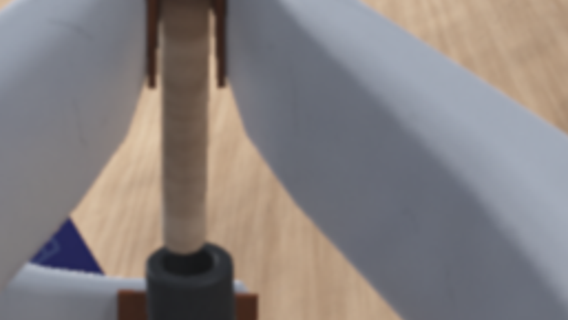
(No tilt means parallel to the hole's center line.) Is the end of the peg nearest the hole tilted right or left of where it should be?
left
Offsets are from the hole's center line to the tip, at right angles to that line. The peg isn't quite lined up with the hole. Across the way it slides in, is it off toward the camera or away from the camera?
toward
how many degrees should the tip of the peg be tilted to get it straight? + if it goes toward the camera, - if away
+17.9°
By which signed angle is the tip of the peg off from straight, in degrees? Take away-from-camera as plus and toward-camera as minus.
+17.9°
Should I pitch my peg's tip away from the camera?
No.
